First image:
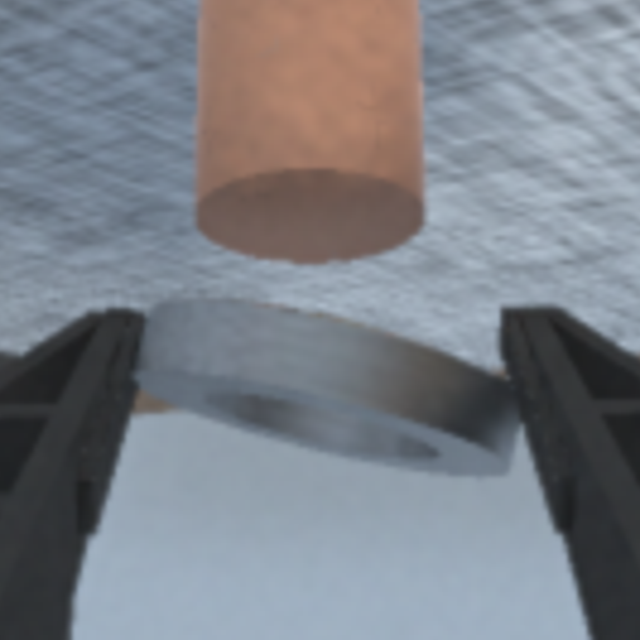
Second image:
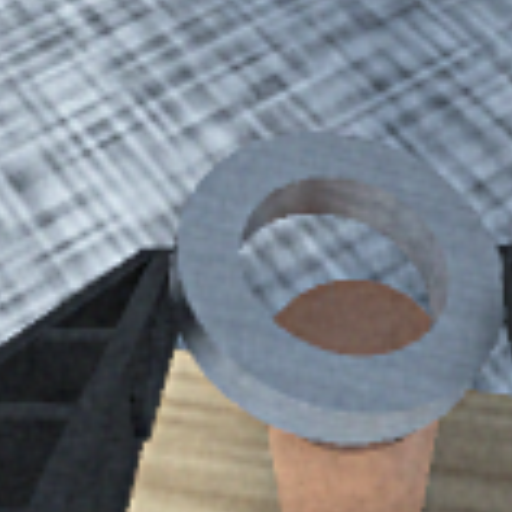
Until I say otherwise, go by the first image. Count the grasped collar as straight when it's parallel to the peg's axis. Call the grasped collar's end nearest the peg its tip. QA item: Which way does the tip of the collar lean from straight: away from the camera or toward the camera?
The tip leans 8° toward the camera.
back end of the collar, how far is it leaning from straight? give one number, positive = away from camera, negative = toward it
+8°
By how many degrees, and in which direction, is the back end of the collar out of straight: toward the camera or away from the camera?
8°, away from the camera
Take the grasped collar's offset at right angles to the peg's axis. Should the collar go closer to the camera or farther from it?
Closer
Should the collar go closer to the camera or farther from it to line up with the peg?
Closer
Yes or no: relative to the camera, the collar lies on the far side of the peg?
Yes
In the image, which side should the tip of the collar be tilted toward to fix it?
Left
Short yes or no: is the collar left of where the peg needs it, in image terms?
No
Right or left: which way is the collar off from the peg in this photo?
It's off to the right.
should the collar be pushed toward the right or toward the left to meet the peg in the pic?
toward the left
